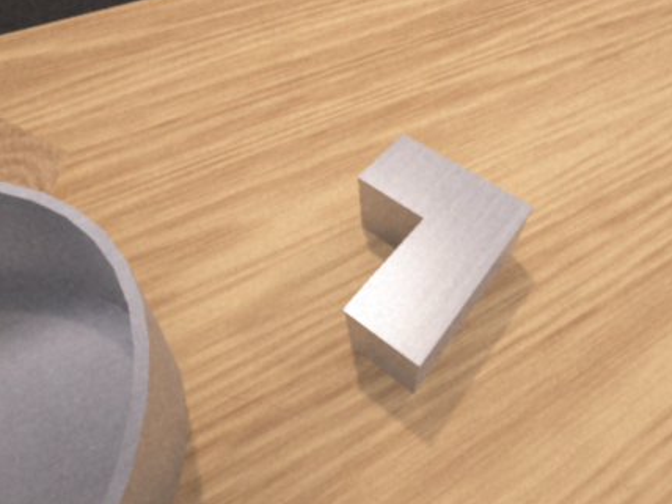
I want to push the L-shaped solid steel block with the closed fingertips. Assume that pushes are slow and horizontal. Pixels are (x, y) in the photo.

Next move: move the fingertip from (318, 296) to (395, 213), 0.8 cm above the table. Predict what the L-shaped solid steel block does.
It slides, and turns clockwise by about 15° (seen from above).
